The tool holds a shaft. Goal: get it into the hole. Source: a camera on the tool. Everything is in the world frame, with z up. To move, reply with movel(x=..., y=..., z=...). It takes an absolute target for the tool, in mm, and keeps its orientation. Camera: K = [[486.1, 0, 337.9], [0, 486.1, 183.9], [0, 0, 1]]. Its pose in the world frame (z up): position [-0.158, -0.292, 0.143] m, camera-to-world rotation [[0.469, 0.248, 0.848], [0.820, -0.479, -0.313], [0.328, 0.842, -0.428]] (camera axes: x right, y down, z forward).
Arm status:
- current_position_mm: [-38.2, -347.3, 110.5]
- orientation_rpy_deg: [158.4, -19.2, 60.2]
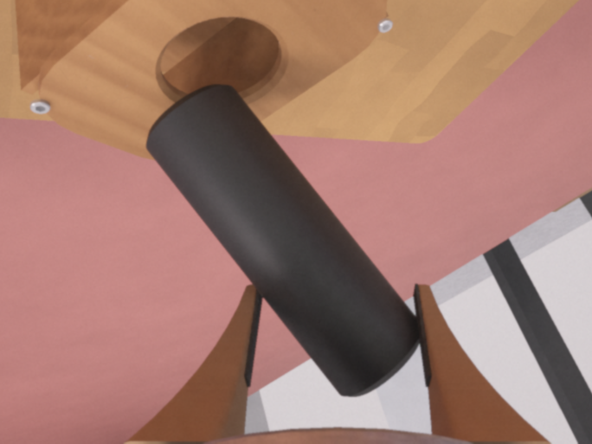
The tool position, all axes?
[-38.2, -347.3, 110.5]
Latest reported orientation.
[158.4, -19.2, 60.2]
